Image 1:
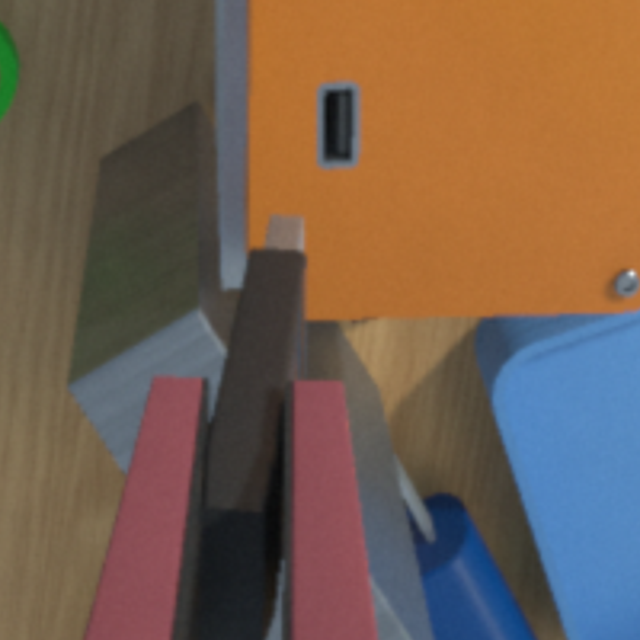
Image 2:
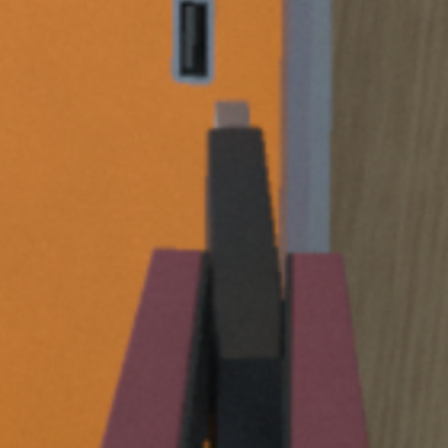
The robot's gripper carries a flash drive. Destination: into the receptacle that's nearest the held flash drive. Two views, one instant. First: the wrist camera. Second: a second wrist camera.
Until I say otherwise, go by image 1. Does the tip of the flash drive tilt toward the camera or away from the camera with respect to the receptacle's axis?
away
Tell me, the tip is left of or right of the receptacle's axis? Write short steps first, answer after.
Tip at [286, 258], receptacle at [338, 125]
Gap along the axis ≈ 36.0 mm
Pushed straight in, it lands at [270, 129]
Its miss has a component of 67.7 px left
Scale that way ≈ 6.21 px/mm
Offset = 67.7 / 6.21 = 10.9 mm
=> left
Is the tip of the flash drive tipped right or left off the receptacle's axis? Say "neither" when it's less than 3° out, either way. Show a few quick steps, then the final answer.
Tip at [286, 258]
50 mm back along its center line: [236, 554]
If it were straight, that would be at [325, 566]
The difference has a component of 86.3 px left
At about 10.74 px/mm, that's 86.3 / 10.74 = 8.0 mm
Its rear end leans asin(8.0 / 50) = 9° that way, so its tip points right
=> right
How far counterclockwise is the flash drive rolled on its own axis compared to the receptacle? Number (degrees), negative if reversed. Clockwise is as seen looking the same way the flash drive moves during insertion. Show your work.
Across its tip, its midline runs from [269, 257] to [303, 259]
Matched to the receptacle, that would run from [269, 257] to [303, 259]
So it's rolled about 0°
=> 0
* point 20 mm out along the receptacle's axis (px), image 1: [353, 190]
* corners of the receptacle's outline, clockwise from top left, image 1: [324, 88], [353, 88], [352, 161], [323, 162]
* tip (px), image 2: [230, 145]
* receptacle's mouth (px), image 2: [193, 38]
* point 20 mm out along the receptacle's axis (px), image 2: [171, 92]
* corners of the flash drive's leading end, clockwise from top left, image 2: [214, 100], [248, 99], [247, 190], [213, 191]
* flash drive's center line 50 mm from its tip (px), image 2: [248, 410]
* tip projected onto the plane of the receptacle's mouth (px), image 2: [260, 39]
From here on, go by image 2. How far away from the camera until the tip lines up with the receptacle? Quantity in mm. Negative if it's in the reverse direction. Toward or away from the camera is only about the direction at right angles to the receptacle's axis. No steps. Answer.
4.0
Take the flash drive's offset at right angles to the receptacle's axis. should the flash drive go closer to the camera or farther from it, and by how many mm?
farther from the camera, 4.0 mm
